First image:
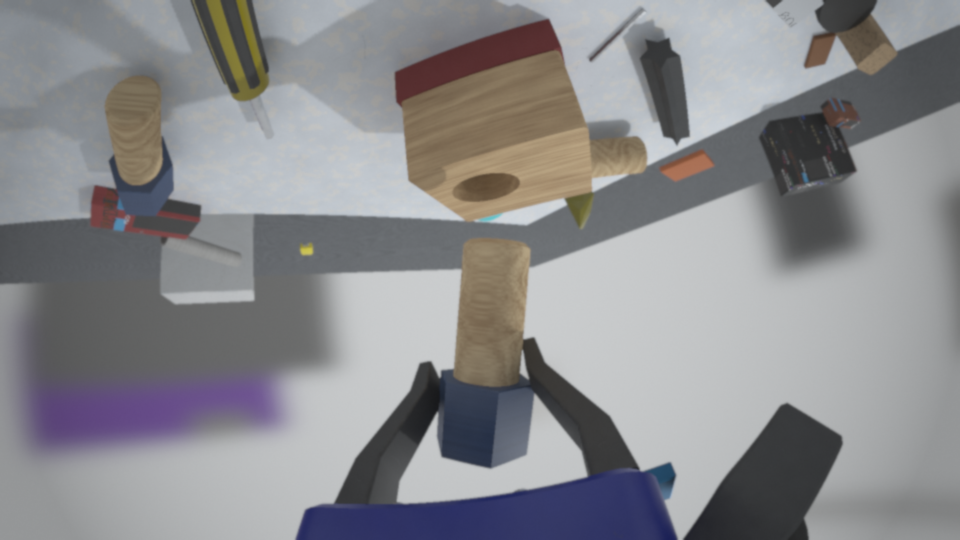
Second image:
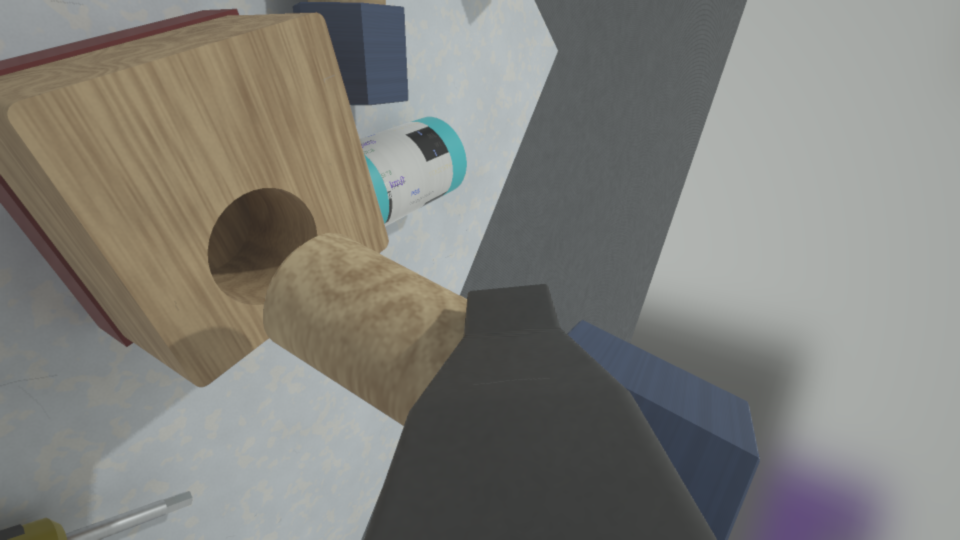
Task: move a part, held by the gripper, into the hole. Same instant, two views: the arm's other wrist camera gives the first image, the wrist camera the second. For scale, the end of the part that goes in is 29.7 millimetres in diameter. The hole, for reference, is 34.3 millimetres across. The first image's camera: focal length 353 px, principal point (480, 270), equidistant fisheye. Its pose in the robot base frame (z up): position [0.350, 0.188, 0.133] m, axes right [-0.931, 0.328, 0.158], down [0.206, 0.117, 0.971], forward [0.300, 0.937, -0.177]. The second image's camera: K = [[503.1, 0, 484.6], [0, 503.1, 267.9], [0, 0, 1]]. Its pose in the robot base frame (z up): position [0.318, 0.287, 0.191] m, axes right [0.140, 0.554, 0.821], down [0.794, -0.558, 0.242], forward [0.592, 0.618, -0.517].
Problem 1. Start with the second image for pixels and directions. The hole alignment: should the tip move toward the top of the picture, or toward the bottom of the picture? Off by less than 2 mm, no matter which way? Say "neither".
up

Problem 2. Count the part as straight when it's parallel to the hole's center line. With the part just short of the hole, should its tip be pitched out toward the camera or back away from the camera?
Back away from the camera

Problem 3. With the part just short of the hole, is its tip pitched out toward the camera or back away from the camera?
Out toward the camera

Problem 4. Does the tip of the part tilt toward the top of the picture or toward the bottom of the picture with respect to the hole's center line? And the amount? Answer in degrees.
up, 7°

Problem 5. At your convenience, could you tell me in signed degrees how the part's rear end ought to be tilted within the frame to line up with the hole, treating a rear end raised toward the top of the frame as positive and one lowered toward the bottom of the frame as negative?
+7°

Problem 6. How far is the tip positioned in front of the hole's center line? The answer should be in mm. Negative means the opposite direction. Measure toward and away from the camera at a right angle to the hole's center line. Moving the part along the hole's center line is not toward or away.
8.0

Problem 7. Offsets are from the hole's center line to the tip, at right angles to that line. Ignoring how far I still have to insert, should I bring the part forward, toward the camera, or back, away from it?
I should bring it back.
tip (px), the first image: (497, 242)
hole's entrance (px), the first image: (486, 188)
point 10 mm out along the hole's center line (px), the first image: (489, 207)
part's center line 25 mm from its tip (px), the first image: (492, 298)
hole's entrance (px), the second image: (267, 247)
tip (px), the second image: (308, 286)
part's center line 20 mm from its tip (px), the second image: (373, 324)
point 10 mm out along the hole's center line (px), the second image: (289, 255)
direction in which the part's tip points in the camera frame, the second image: [-0.85, -0.42, 0.32]
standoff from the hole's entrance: 30.8 mm
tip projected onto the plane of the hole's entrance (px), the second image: (235, 256)
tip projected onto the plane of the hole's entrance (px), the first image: (486, 180)

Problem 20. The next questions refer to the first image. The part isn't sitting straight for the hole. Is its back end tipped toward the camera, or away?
Away
